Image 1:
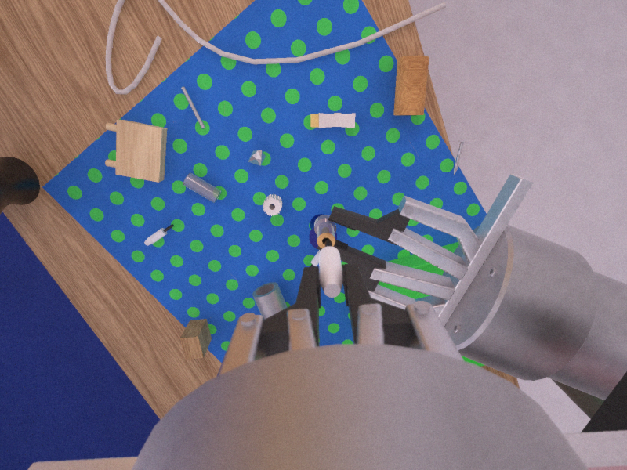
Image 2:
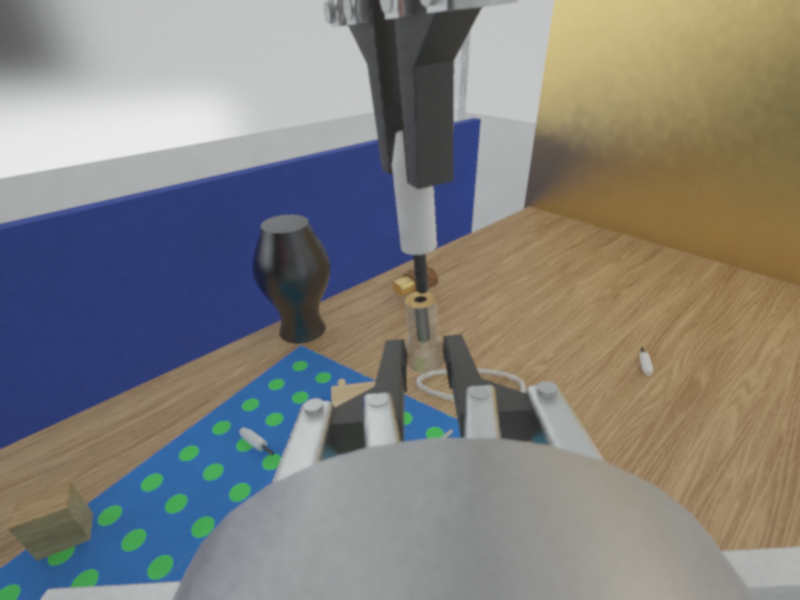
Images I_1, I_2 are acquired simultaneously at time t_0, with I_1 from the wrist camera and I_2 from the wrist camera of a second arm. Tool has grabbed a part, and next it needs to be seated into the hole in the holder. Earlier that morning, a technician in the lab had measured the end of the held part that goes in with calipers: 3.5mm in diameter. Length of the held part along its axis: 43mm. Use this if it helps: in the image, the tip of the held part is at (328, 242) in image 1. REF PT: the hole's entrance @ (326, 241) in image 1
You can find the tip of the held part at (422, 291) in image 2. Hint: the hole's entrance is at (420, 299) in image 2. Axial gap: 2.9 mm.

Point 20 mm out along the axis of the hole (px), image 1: (327, 259)
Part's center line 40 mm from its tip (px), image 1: (331, 286)
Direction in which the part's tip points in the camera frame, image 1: [0.01, -0.39, 0.92]
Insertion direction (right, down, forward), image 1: [0.01, -0.39, 0.92]
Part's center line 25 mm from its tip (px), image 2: (415, 206)
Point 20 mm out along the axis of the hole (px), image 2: (414, 235)
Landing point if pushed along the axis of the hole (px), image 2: (423, 300)
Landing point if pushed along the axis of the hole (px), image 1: (328, 240)
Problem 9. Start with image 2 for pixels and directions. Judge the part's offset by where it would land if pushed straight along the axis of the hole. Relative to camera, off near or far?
Near
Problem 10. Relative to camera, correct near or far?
Far
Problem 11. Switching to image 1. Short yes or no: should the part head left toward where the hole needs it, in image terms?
Yes
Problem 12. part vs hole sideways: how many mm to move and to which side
1.0 mm, left
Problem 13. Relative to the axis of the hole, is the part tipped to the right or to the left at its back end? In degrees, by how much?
0.0°
